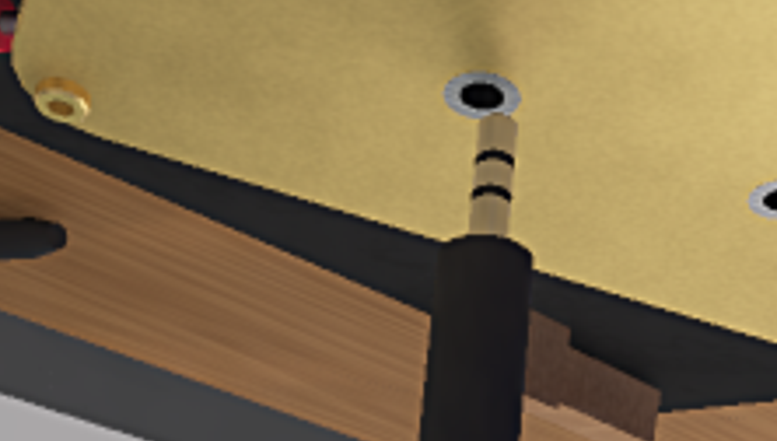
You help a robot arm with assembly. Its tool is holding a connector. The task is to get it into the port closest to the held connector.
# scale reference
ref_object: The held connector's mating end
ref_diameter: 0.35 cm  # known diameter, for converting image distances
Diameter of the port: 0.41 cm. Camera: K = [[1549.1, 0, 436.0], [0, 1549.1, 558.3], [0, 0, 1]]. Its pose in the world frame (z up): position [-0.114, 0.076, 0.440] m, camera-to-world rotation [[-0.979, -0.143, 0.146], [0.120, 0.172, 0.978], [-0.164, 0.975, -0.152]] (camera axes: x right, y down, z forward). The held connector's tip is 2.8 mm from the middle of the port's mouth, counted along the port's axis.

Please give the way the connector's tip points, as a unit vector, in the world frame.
[0.09, 0.17, -0.98]
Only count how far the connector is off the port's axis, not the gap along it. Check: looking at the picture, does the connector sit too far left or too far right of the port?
Too far right
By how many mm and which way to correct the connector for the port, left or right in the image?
1.7 mm left
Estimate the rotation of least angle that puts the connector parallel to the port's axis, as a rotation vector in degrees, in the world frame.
[0, 0, 0]
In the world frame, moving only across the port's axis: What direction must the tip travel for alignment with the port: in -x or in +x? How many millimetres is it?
+x, 1.7 mm
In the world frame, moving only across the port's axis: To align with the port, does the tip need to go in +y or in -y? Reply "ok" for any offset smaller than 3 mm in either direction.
ok
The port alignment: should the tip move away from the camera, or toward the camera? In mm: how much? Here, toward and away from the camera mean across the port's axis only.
Away, 0.6 mm
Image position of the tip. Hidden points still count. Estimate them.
(498, 120)
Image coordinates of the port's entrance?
(482, 96)
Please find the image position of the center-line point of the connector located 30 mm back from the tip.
(470, 430)
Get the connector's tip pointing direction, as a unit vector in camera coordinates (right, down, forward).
[0.09, -0.94, 0.33]
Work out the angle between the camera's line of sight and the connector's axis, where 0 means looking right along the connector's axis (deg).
55.0°
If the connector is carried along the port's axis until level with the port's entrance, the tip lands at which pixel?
(501, 94)
